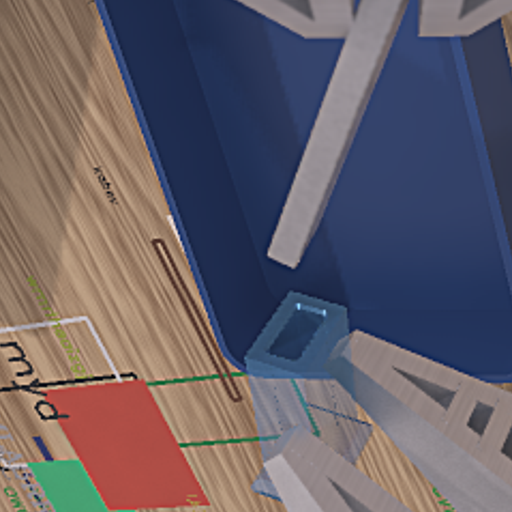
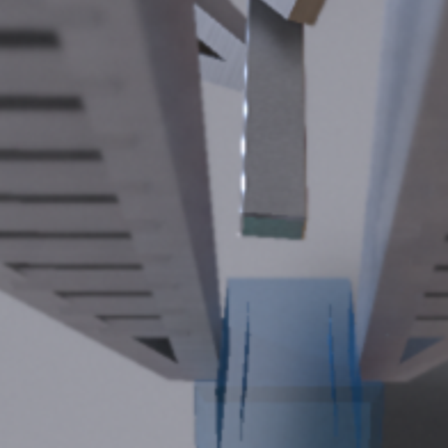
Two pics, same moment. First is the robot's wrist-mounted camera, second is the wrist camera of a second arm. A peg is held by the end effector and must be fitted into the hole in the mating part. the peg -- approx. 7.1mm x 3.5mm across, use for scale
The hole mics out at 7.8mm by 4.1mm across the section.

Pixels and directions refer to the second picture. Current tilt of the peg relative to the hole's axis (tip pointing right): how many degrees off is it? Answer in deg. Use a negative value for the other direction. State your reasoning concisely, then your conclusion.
Tip at (273, 228)
30 mm back along its center line: (274, 63)
If it were straight, that would be at (275, 144)
The difference has a component of 2.5 px left
At about 7.94 px/mm, that's 2.5 / 7.94 = 0.3 mm
Its tail end leans asin(0.3 / 30) = 1° that way, so its tip points right
=> 1
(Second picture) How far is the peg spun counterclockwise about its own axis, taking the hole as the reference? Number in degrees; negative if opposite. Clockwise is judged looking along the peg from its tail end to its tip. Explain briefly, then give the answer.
Across its tip, its midline runs from (239, 226) to (306, 231)
Matched to the hole, that would run from (239, 228) to (306, 228)
So it's rolled about 5° counterclockwise
=> 5
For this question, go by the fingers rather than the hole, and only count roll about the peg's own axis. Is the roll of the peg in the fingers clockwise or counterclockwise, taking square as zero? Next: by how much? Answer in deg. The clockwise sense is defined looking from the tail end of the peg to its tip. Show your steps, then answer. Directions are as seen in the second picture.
Across its tip, its midline runs from (239, 226) to (306, 231)
Square in the fingers, that would run from (242, 217) to (302, 239)
So it's rolled about 20° clockwise
=> 20° clockwise
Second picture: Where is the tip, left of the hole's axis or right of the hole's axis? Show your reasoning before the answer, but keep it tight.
Tip at (273, 228), hole at (288, 315)
Gap along the axis ≈ 17.1 mm
Pushed straight in, it lands at (270, 293)
Its miss has a component of 18.5 px left
Scale that way ≈ 10.46 px/mm
Offset = 18.5 / 10.46 = 1.8 mm
=> Left
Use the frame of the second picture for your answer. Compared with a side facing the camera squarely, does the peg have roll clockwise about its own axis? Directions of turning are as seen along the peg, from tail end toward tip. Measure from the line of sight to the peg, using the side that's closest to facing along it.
No
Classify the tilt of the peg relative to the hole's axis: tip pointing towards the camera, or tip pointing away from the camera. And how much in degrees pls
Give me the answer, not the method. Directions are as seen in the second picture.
22° away
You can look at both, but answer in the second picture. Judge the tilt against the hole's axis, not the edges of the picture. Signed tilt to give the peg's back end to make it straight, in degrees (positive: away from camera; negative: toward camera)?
+22°
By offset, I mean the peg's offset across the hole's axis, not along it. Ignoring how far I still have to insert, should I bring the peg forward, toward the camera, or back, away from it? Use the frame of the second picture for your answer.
I should bring it back.
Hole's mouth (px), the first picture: (296, 331)
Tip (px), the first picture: (292, 241)
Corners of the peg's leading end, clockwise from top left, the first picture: (291, 212), (318, 226), (294, 271), (265, 257)
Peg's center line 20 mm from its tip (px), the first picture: (338, 122)
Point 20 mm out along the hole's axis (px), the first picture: (279, 206)
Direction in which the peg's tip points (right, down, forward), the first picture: [-0.30, 0.70, 0.65]
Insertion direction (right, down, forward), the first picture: [0.04, 0.83, 0.56]
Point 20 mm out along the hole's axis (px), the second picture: (289, 238)
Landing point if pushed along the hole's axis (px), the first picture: (306, 347)
